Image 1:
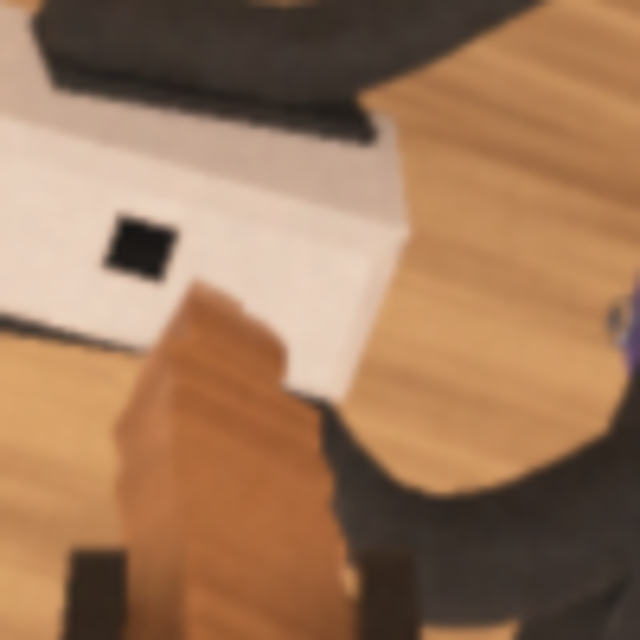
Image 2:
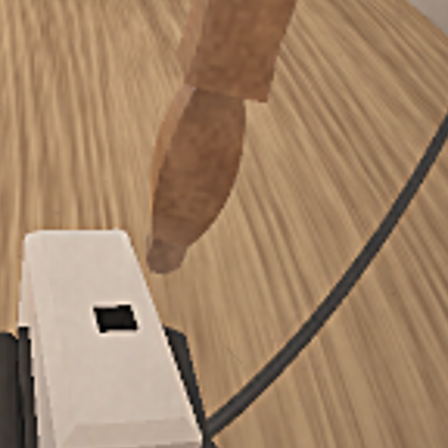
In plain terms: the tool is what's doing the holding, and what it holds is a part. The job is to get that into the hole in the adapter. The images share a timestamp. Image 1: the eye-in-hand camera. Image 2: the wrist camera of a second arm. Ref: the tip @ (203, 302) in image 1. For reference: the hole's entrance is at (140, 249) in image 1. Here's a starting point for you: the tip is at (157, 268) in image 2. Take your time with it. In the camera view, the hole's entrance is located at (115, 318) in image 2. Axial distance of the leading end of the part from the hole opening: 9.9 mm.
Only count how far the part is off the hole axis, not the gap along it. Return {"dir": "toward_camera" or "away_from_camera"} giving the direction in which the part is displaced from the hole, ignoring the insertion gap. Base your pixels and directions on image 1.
{"dir": "toward_camera"}

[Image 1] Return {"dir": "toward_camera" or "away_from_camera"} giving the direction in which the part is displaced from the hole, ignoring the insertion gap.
{"dir": "toward_camera"}

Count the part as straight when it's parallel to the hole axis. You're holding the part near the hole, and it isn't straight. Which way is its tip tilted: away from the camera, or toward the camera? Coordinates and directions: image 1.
away

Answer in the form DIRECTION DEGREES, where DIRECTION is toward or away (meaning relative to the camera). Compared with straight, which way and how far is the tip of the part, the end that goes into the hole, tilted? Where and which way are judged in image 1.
away 8

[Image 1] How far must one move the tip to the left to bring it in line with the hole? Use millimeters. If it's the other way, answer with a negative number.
4.4

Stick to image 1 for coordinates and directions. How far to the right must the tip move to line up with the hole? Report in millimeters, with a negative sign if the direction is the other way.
-4.4

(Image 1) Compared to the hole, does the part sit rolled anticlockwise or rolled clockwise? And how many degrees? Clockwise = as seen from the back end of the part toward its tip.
Hard to tell from this view: somewhere between 26° clockwise and 3° anticlockwise. A closer look or another angle would help.

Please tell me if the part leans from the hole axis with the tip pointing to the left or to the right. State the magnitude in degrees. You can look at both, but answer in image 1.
Left, 2°
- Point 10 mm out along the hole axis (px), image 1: (138, 318)
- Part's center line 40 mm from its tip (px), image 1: (230, 557)
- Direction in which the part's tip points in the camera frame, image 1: [-0.05, -0.45, 0.89]
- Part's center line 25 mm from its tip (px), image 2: (229, 40)
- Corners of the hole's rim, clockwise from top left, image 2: (94, 307), (129, 306), (137, 329), (100, 331)
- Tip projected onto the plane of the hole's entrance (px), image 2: (143, 339)
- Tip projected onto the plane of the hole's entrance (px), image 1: (203, 233)
